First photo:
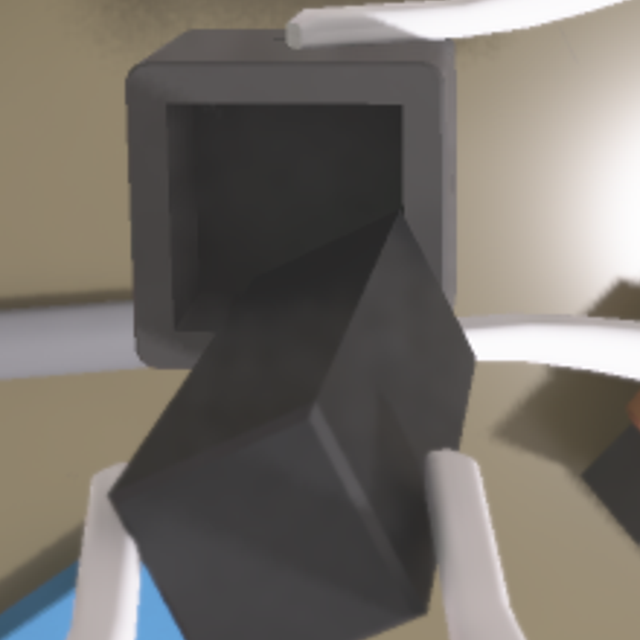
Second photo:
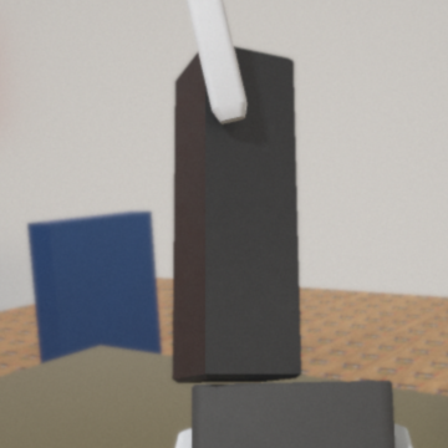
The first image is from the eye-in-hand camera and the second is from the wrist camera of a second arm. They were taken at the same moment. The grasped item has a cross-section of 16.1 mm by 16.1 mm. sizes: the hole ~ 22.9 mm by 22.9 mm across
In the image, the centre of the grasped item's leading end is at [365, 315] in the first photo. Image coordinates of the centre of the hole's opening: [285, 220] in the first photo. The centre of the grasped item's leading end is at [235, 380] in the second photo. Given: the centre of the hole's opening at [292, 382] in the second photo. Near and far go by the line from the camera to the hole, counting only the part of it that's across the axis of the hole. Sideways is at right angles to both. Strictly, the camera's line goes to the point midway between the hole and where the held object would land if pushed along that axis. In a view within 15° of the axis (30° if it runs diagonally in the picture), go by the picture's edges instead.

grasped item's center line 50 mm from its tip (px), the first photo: [275, 529]
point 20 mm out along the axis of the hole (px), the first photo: [253, 276]
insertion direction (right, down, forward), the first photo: [0.14, -0.17, 0.98]
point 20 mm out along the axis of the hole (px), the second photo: [289, 267]
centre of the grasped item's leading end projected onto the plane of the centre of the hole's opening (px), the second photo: [235, 383]
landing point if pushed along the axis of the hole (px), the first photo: [365, 313]
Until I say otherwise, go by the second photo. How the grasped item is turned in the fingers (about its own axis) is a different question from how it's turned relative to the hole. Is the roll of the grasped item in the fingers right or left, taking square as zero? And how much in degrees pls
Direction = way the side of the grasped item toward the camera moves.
right, 26°
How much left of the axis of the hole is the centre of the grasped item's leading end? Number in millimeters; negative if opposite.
9.5
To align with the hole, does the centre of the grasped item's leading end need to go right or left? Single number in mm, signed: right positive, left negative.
9.5
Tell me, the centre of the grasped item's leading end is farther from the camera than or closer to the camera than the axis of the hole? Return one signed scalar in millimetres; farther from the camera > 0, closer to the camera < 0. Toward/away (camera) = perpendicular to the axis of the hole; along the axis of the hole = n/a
-7.3
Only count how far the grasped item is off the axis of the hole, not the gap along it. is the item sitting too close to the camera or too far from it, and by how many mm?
too close to the camera, 7.3 mm
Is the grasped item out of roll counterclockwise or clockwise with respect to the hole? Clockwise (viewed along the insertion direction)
counterclockwise
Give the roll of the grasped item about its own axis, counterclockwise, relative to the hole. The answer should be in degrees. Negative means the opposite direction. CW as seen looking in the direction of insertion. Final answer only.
27
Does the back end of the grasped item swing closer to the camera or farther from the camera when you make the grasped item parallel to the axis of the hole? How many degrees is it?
closer, 2°
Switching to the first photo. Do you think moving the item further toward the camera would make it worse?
No
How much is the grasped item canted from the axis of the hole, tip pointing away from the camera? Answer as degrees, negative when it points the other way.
-1
